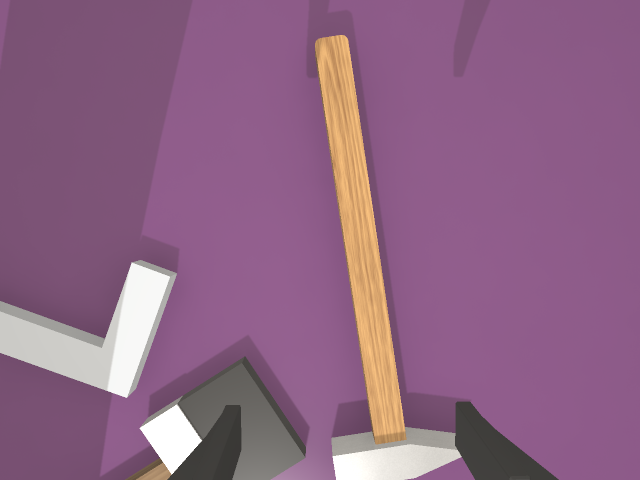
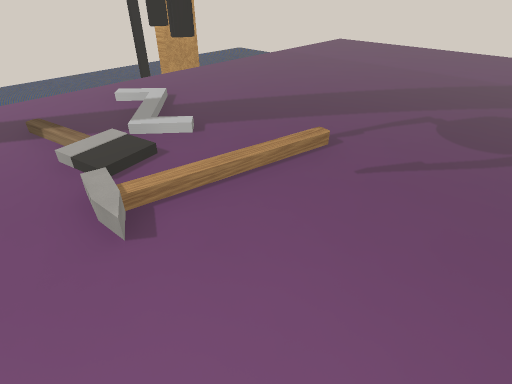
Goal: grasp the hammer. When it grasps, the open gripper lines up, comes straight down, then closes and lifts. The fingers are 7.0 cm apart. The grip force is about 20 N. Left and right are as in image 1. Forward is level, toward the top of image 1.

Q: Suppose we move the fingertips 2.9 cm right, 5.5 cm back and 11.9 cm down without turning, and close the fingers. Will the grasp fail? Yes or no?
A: No

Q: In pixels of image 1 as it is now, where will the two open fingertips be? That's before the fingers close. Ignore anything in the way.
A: (324, 418) and (439, 416)

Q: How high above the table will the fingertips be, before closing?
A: 0.5 cm

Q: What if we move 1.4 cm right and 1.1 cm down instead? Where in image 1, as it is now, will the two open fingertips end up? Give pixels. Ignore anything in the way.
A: (285, 411) and (483, 408)

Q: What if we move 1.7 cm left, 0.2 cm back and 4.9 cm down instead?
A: (220, 376) and (381, 374)
